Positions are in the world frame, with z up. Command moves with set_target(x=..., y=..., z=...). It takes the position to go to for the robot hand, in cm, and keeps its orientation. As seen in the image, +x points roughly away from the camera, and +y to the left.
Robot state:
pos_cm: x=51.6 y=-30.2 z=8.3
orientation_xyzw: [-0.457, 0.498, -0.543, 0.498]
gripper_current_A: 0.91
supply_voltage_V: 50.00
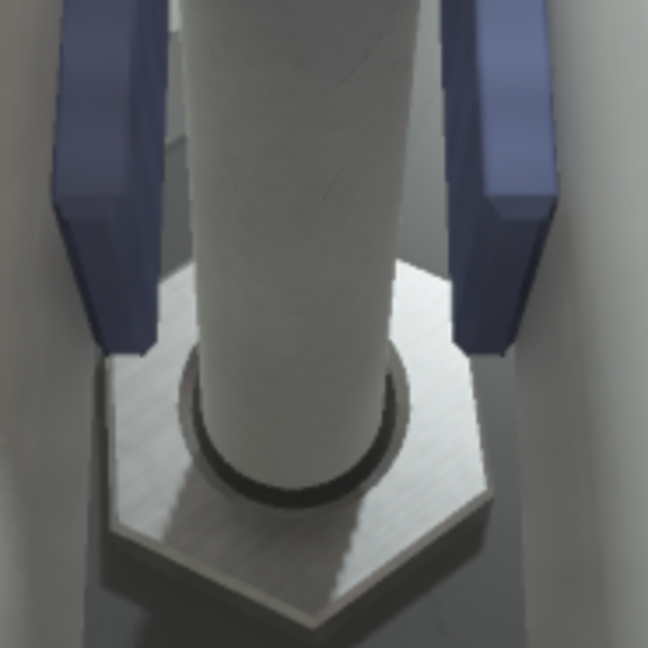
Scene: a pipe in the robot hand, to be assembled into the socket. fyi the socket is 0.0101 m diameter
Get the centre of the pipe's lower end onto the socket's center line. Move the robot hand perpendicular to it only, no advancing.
set_target(x=51.8, y=-30.2, z=8.3)
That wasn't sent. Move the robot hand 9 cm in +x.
set_target(x=60.6, y=-30.2, z=8.3)
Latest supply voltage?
50.00 V
